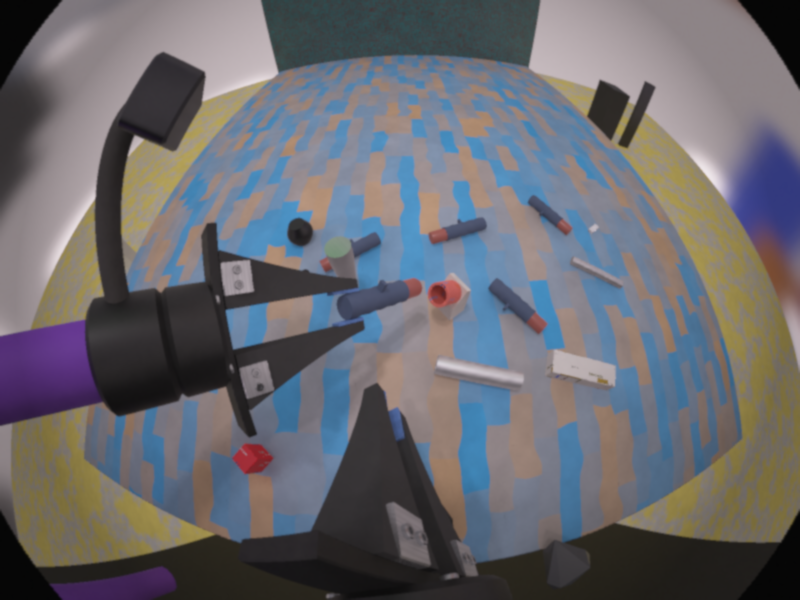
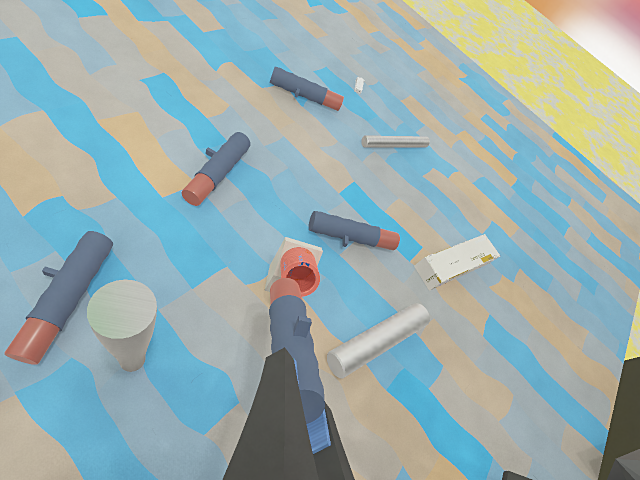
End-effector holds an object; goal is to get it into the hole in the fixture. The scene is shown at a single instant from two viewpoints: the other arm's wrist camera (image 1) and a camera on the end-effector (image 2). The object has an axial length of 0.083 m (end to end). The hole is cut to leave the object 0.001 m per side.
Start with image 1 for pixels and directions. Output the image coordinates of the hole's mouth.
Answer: (438, 295)

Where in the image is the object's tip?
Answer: (415, 287)

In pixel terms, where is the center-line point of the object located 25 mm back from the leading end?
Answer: (397, 292)

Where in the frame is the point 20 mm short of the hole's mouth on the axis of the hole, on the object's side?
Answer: (426, 297)

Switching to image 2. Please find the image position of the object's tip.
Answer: (284, 290)

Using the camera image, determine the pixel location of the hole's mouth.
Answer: (300, 279)

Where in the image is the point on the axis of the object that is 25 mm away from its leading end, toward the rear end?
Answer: (288, 315)

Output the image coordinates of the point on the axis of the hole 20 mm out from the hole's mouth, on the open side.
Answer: (303, 294)

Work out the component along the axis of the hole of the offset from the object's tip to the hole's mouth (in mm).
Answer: 25.8 mm

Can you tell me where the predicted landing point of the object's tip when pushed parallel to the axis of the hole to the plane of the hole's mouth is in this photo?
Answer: (283, 270)

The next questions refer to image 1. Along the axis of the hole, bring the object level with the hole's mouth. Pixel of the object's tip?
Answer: (431, 284)

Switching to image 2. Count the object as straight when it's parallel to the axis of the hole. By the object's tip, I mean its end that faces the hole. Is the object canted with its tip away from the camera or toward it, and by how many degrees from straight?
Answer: Tip toward the camera, 3°

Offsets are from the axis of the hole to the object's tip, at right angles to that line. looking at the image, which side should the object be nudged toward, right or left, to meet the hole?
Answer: right

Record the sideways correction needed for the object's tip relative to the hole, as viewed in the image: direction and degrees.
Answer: Right, 2°

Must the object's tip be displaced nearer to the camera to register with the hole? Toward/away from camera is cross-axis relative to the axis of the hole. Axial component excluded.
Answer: no

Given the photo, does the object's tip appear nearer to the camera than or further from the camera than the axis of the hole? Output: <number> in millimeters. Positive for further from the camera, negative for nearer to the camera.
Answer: -7.9

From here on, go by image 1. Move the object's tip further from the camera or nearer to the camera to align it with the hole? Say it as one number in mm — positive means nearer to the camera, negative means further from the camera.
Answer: +5.5

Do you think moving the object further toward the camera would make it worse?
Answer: No
